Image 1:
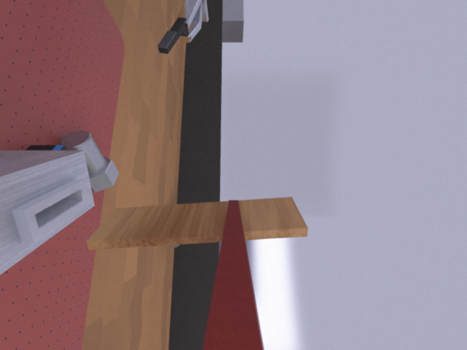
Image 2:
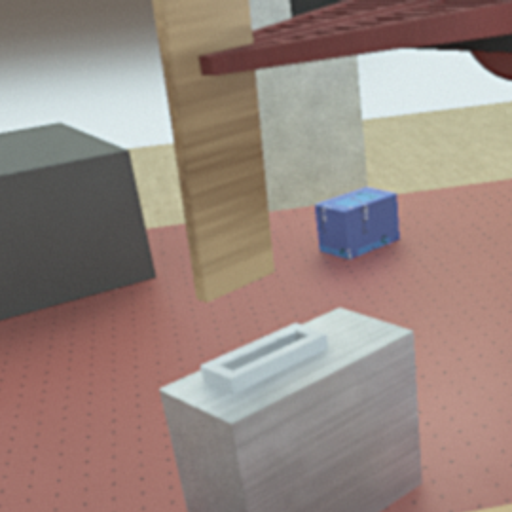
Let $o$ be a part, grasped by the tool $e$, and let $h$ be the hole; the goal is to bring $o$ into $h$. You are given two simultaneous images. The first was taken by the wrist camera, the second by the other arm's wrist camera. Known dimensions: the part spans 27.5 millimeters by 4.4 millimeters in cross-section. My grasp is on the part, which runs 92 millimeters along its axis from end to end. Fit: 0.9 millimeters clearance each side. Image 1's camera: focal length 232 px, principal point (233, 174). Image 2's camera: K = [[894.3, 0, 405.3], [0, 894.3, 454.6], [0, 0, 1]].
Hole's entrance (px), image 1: (63, 206)
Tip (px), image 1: (103, 226)
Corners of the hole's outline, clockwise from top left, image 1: (36, 214), (81, 189), (83, 199), (39, 228)
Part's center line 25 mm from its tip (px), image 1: (155, 223)
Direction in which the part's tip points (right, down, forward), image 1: [-1.00, 0.07, 0.02]
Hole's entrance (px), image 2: (265, 349)
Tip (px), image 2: (236, 285)
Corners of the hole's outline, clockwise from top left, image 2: (220, 364), (294, 330), (308, 335), (233, 369)
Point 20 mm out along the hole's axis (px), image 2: (255, 286)
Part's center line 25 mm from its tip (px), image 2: (226, 202)
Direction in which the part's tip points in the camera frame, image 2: [0.00, 0.82, 0.57]
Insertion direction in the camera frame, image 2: [0.06, 0.85, 0.53]
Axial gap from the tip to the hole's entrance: 17.6 mm
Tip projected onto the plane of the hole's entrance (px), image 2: (245, 340)
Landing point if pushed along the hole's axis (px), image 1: (66, 226)

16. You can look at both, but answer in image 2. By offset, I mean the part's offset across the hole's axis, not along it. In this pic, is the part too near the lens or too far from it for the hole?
Too far

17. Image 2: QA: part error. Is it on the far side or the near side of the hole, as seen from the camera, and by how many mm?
Far side, 8.8 mm

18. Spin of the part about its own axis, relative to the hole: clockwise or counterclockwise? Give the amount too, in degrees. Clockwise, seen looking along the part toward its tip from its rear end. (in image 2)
5° counterclockwise

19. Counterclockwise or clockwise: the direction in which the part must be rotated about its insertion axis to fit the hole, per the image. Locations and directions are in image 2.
clockwise

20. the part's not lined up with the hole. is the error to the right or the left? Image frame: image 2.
to the left

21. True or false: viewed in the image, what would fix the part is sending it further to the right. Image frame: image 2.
True

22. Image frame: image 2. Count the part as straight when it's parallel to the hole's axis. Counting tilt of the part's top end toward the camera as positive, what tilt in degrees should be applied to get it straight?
-3°

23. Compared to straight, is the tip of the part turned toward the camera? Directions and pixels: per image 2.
No

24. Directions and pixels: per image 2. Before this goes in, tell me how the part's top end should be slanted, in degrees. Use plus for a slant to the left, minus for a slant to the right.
+2°

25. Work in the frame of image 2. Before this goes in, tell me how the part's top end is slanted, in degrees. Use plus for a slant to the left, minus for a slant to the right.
-2°

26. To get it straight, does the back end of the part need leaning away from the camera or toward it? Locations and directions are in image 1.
Away from the camera

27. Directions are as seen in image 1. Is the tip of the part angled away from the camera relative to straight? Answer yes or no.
yes
